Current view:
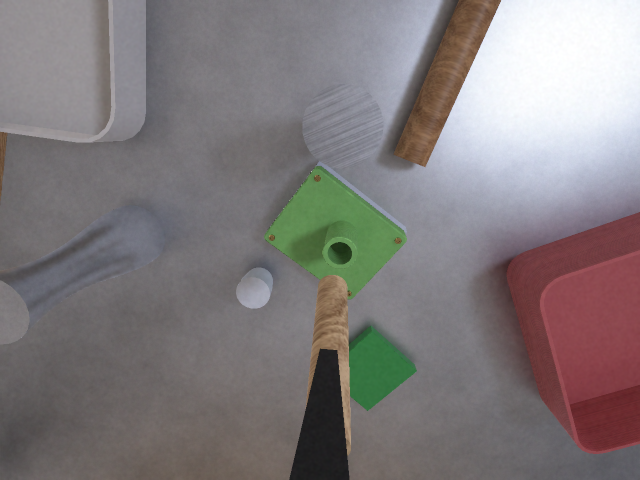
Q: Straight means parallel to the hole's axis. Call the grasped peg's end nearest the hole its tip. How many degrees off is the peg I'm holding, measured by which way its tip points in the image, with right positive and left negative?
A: -3°
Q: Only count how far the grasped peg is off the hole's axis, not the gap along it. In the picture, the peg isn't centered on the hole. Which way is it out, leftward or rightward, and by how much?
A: Leftward, 2 mm
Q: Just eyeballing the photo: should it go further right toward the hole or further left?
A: It should go further right.
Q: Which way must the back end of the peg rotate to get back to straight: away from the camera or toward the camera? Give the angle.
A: Toward the camera, 5°
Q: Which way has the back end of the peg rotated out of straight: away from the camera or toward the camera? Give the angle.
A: Away from the camera, 5°
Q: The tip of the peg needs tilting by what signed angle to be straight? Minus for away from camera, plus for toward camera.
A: -5°
